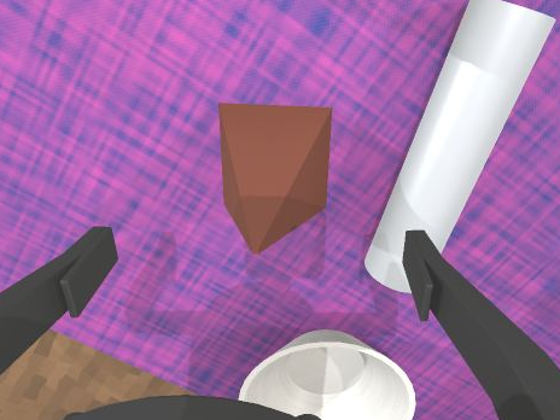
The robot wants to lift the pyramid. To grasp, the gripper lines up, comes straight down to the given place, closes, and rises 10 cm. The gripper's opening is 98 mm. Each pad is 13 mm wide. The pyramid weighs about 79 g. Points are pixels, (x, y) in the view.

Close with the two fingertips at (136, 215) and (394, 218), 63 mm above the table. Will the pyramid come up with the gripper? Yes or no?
Yes
